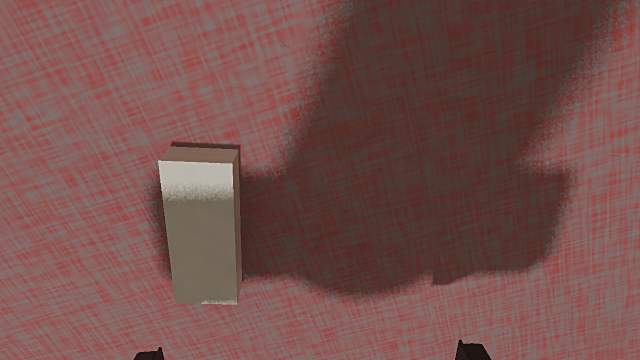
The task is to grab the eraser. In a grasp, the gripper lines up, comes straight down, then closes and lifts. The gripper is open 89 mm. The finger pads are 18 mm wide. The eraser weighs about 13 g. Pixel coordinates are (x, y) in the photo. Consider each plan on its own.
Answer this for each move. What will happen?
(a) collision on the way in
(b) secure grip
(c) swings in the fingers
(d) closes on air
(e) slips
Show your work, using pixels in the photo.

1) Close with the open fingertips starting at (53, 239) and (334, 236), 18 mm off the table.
Way in: clear.
Between the pads: nothing. They close 6 mm short of it.
Answer: d

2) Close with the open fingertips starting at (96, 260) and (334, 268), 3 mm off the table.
Way in: clear.
The fingers overlap it by 10 mm from their tips.
Width at the pads: 22 mm
Once gripped, the pads press on it head-on.
Weight: about 13 g
Center of mass: (205, 229), 18 mm horizontally from the middle of where it's gripped
The pads can hold that.
Answer: b

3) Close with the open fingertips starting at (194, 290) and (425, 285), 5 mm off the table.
Way in: a finger hits the eraser at (189, 302).
Answer: a

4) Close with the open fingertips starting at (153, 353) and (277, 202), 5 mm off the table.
Way in: clear.
The fingers overlap it by 7 mm from their tips.
They meet a corner or a slope.
That's too steep for friction to hold.
Answer: e
